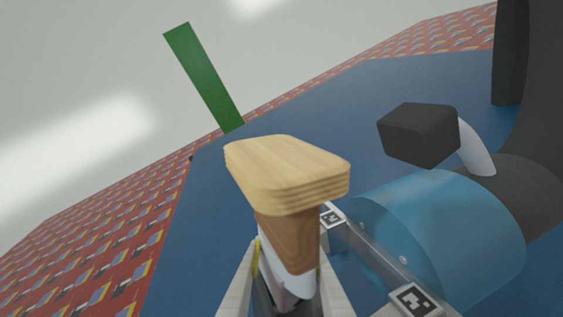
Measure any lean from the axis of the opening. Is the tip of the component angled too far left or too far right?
Too far right
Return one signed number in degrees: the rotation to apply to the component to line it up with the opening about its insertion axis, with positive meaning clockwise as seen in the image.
5
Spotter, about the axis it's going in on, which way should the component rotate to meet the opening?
Clockwise
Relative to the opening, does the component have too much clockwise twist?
No.
